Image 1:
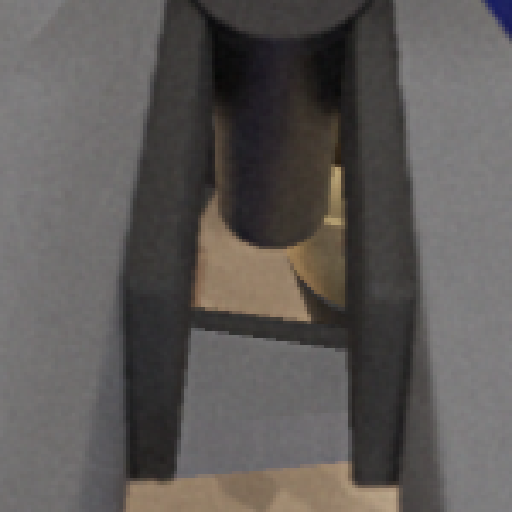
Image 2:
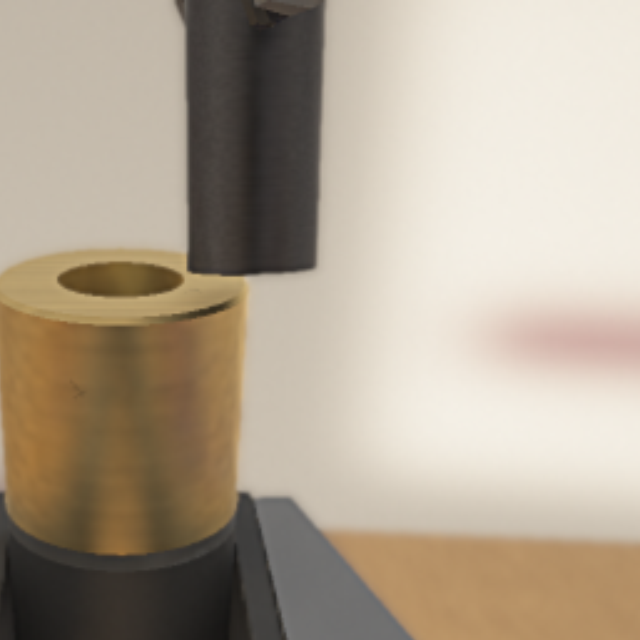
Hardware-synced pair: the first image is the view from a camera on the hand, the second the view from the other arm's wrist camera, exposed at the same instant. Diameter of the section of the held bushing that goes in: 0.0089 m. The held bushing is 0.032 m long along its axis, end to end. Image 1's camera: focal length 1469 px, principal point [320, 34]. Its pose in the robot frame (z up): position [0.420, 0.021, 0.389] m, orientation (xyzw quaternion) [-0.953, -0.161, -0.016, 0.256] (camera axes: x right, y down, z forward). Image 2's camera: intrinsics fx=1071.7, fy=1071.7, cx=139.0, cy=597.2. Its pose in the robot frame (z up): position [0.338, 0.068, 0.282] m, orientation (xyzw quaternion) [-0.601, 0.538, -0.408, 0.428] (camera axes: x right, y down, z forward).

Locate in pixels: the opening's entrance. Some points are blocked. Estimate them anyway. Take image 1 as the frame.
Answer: [360, 120]

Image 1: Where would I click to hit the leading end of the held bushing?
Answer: [273, 198]

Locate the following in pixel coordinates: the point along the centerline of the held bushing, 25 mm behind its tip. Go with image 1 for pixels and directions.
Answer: [279, 21]

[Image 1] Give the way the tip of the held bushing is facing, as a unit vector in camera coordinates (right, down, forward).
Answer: [-0.04, 0.55, 0.83]

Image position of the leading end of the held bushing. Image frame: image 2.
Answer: [252, 269]

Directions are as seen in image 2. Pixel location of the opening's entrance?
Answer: [120, 278]

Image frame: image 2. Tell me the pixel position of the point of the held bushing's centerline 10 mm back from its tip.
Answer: [253, 107]

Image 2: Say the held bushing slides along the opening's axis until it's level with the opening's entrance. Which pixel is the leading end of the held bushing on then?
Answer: [250, 300]

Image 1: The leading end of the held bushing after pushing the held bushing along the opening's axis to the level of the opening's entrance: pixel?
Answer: [277, 210]

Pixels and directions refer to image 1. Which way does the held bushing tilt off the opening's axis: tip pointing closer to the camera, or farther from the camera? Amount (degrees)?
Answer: Farther, 2°

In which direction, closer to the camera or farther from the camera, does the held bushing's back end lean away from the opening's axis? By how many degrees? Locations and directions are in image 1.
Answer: Closer, 2°

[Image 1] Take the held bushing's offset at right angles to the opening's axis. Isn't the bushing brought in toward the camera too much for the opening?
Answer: Yes

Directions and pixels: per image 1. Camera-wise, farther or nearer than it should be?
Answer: Nearer

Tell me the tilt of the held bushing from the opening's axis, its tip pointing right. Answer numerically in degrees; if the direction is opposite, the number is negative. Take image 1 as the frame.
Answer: -10

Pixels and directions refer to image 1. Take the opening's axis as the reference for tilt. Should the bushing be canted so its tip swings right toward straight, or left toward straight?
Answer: Right
